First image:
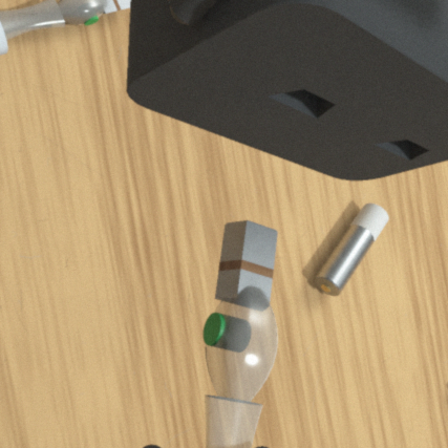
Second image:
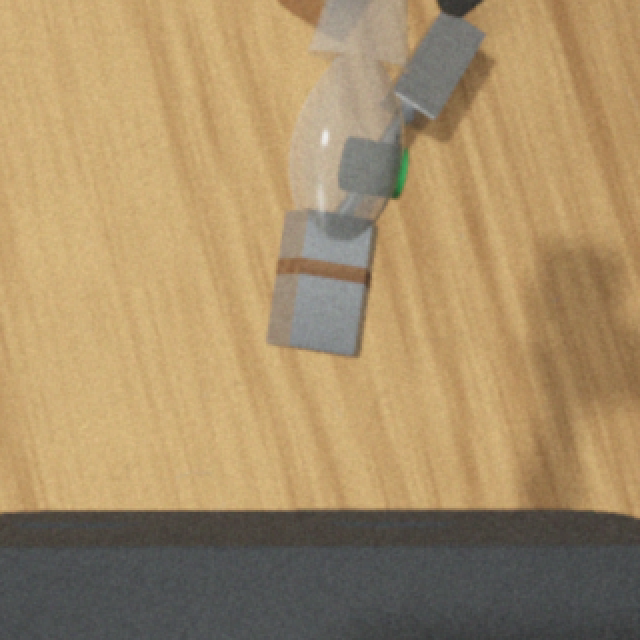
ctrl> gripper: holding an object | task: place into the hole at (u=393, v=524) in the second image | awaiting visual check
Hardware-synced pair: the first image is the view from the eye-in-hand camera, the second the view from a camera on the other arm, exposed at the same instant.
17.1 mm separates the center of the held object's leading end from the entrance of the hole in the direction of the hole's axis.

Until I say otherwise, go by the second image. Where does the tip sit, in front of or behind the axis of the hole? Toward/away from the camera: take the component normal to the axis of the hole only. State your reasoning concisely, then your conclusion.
The second image: tip at [317, 351], hole at [393, 524]
The first image: tip at [255, 227], hole at [306, 102]
Let g be the gap along the axis, d the offset away from the second image's camera, and s the offset to the right in the second image
s ≈ -7.6 mm
In the second image it looks 18.4 mm out along the axis: 1.0 g + 0.08 d = 18.4
In the first image it looks -9.6 mm across the axis (right is positive): -0.78 d - 0.63 s = -9.6
Solving: g = 16.9 mm, d = 18.4 mm
Answer: behind

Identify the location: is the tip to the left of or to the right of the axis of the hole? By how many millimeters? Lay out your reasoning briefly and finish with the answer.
Tip at [317, 351], hole at [393, 524]
Gap along the axis ≈ 17.1 mm
Pushed straight in, it lands at [316, 511]
Its miss has a component of 76.4 px to the left
Scale that way ≈ 10.0 px/mm
Offset = 76.4 / 10.0 = 7.6 mm
Answer: left, 7.6 mm

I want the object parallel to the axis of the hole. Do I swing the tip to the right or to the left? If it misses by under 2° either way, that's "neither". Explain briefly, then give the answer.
Tip at [317, 351]
30 mm back along its center line: [355, 86]
If it were straight, that would be at [317, 83]
The difference has a component of 38.1 px to the right
At about 8.91 px/mm, that's 38.1 / 8.91 = 4.3 mm
Its rear end leans asin(4.3 / 30) = 8° that way, so its tip points to the left
Answer: right

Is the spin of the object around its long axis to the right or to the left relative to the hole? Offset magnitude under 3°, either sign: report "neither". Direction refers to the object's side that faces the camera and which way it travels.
right
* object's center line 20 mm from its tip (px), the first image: [242, 330]
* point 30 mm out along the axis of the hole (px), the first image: [305, 278]
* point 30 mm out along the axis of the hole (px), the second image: [391, 205]
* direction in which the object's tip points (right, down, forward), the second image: [-0.14, 0.98, -0.14]
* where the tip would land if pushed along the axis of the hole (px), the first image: [256, 142]
